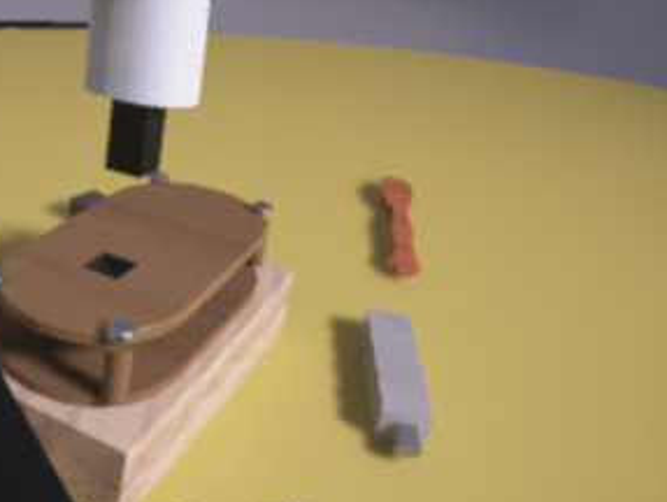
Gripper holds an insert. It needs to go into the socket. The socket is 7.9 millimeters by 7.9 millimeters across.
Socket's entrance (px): [110, 265]
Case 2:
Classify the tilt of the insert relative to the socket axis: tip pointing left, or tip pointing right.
Left
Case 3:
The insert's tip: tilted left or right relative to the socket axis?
Left
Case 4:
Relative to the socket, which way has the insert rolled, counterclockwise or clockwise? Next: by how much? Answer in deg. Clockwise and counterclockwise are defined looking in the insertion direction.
0°
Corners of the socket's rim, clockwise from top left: [84, 266], [104, 252], [135, 263], [116, 278]
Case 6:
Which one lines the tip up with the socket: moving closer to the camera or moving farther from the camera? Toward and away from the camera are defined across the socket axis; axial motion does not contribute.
Farther
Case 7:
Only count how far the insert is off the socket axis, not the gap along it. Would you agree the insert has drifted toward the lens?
Yes
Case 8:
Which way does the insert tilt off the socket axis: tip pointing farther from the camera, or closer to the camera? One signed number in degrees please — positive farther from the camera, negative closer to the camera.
-5
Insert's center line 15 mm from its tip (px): [140, 92]
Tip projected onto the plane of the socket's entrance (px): [123, 279]
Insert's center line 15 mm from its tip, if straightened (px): [136, 93]
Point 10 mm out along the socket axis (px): [113, 221]
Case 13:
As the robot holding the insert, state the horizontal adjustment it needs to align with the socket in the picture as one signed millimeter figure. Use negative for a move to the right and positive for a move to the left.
+2.9 mm
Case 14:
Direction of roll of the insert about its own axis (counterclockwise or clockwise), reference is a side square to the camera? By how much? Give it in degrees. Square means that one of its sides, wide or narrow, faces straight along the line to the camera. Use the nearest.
28° clockwise
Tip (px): [131, 170]
